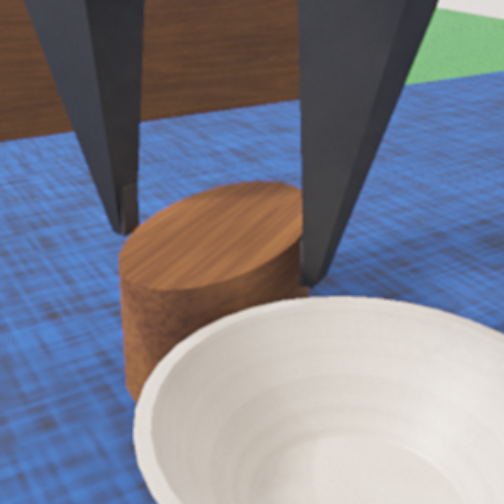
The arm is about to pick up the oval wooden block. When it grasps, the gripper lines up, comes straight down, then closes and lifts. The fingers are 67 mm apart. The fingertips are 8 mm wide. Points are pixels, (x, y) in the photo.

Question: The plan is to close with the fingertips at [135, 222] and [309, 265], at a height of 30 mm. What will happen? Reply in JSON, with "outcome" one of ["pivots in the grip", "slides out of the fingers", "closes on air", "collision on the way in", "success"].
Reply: {"outcome": "success"}
